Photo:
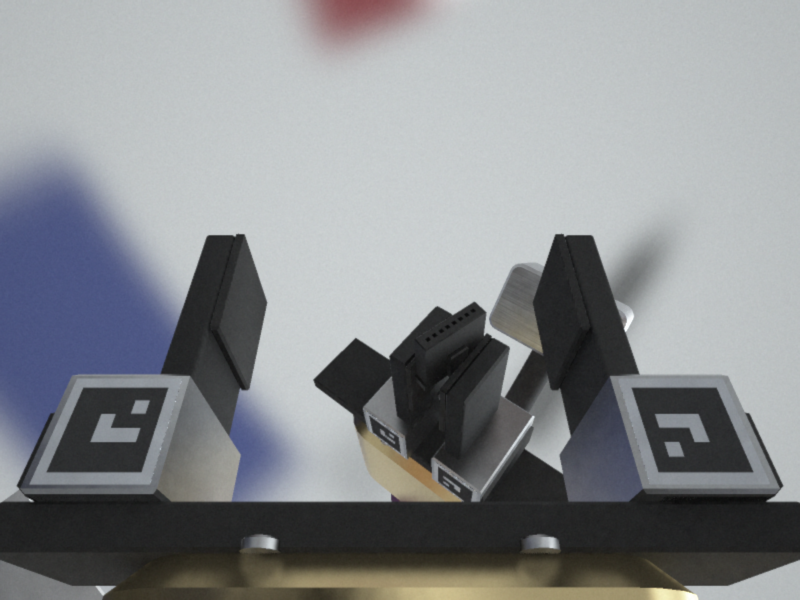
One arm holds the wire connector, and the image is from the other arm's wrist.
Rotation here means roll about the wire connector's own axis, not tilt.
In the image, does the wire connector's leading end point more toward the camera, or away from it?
toward
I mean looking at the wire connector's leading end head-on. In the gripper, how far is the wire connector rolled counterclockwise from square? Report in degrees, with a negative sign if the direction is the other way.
-15
